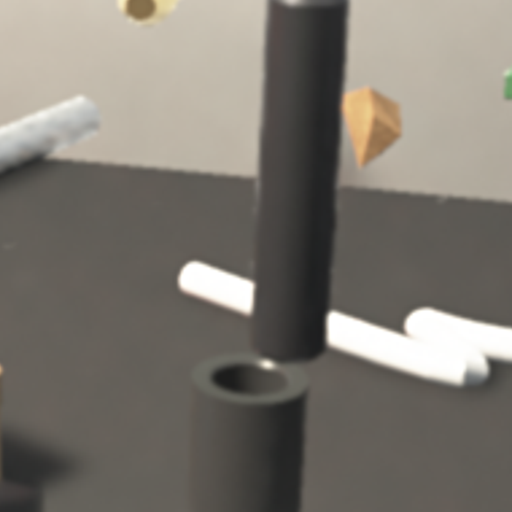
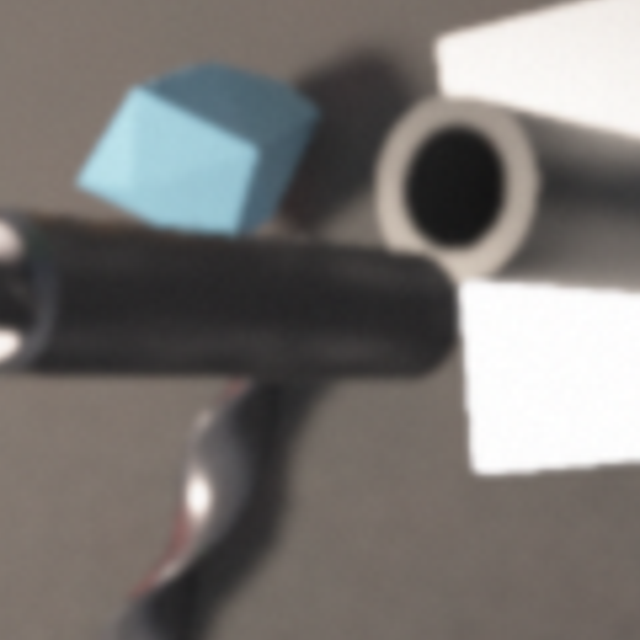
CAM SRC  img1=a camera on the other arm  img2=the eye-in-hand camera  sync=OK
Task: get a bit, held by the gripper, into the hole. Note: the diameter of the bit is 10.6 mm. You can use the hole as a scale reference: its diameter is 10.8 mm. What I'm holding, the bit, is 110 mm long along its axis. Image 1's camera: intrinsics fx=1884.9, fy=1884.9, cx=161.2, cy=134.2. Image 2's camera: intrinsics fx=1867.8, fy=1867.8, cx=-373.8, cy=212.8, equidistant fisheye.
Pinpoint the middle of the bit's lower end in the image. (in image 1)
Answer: [288, 350]

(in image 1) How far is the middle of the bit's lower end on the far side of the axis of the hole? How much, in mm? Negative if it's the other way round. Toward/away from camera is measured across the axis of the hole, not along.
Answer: -10.3

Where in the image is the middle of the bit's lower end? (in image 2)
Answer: [416, 315]

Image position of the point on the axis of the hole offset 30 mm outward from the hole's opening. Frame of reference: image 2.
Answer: [243, 155]

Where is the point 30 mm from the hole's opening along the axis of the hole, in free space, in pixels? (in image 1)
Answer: [260, 174]

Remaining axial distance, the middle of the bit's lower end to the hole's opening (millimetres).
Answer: 9.0 mm

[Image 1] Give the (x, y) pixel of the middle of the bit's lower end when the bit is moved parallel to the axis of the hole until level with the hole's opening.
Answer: [284, 412]

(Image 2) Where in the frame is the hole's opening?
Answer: [454, 187]

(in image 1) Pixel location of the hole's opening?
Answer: [250, 377]

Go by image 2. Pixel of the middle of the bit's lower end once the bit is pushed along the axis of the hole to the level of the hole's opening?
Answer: [472, 318]

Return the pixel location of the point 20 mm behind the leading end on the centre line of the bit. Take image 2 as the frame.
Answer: [270, 307]

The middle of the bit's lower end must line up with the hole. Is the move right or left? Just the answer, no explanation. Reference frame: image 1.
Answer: left

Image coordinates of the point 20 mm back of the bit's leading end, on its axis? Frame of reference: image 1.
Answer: [296, 209]

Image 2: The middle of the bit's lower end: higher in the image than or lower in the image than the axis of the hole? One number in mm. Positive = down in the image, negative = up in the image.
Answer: 11.0

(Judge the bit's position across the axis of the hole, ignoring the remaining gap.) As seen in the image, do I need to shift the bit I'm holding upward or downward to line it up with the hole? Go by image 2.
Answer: upward
